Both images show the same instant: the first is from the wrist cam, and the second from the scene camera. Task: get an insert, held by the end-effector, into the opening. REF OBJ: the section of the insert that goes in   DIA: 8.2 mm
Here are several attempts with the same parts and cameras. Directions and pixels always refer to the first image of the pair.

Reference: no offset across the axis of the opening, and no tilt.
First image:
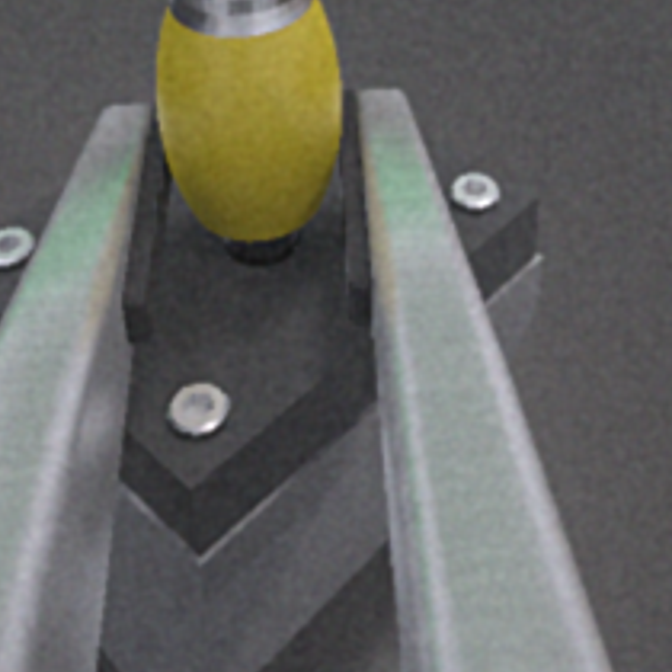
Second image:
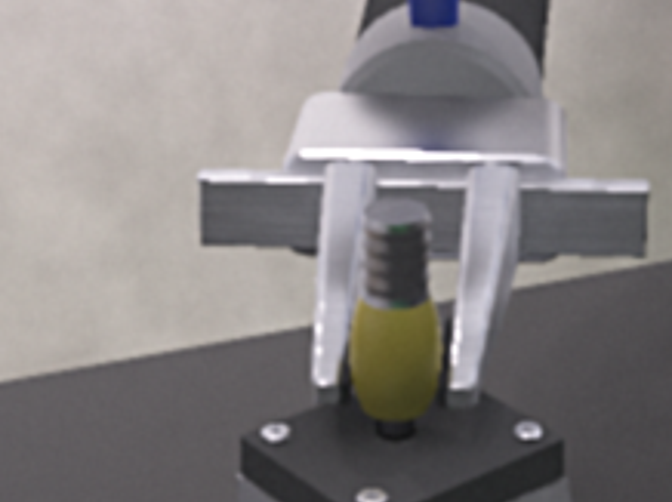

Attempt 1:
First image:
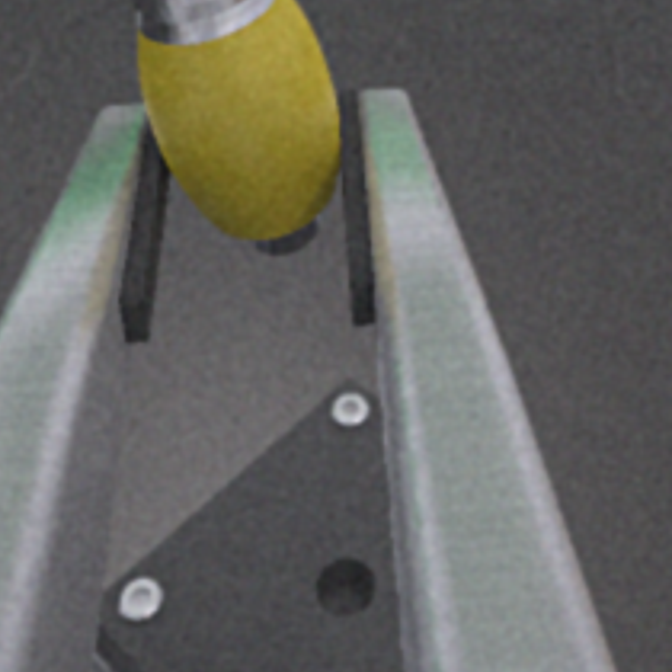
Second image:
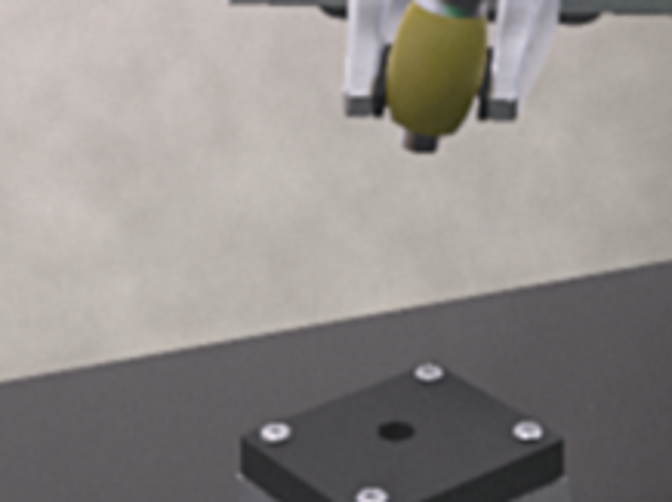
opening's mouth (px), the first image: (345, 585)

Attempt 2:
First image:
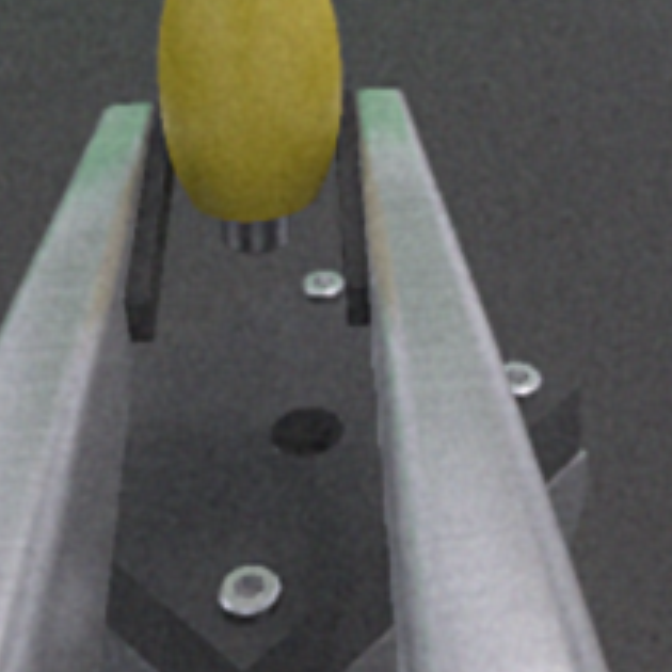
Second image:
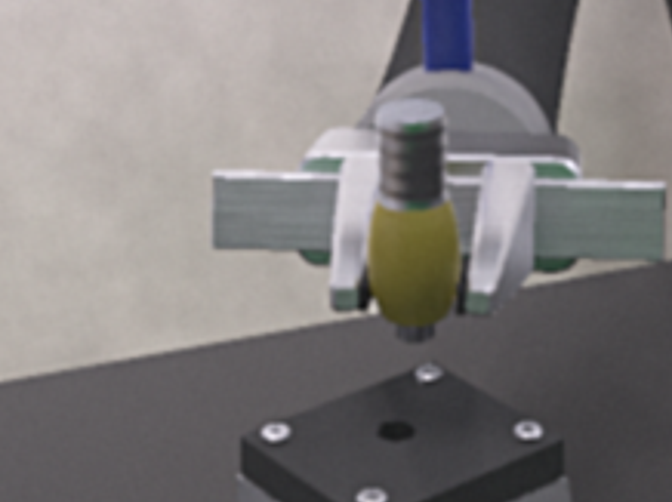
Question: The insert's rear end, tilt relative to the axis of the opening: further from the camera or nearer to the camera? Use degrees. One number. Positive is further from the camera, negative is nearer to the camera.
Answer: 0
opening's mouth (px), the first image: (307, 430)
